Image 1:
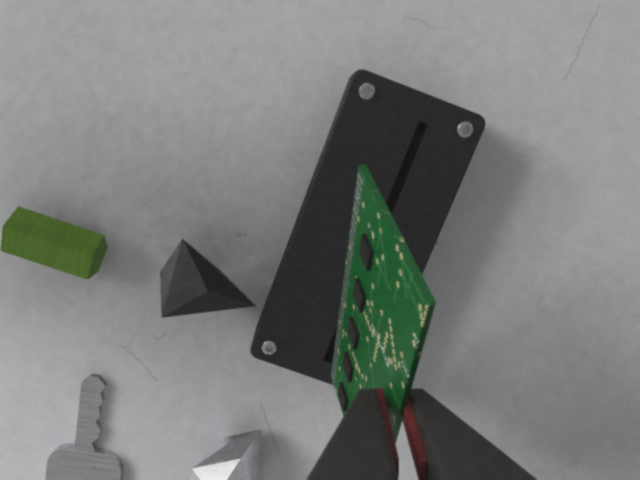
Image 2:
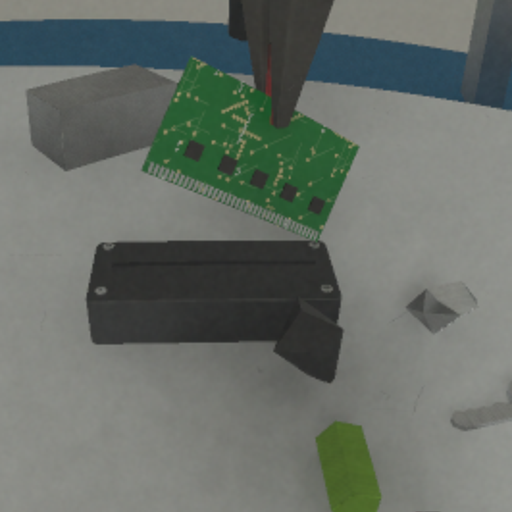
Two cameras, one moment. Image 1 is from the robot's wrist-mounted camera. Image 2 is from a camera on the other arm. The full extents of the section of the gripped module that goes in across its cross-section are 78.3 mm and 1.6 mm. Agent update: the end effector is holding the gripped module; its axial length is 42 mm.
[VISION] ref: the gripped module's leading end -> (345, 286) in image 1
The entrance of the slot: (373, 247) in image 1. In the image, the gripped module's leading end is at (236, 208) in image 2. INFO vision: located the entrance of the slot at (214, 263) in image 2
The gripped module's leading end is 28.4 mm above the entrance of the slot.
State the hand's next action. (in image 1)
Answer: Tilt the gripped module's tail end 14 degrees left and 30 degrees up in the image, pivoting on its leading end. Turn it 21 degrees clockwise, as seen from its tail end. Shift the gripped module 9.7 mm right and 4.1 mm up in the image. Then guide it straight in.
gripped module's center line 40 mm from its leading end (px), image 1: (395, 419)
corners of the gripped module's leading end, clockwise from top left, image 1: (357, 170), (364, 170), (336, 371), (331, 372)
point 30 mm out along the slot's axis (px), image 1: (383, 273)
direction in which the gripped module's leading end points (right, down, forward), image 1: [-0.25, -0.67, 0.70]
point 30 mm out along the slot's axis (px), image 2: (215, 194)
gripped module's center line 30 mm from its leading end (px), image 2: (269, 132)
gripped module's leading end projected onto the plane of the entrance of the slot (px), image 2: (233, 273)
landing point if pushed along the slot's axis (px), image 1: (341, 260)
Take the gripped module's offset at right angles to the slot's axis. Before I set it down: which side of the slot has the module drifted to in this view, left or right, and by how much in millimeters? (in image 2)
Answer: Right, 7.7 millimeters
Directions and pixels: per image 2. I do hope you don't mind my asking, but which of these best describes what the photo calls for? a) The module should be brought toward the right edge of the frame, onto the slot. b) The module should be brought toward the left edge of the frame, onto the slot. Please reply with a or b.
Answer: b
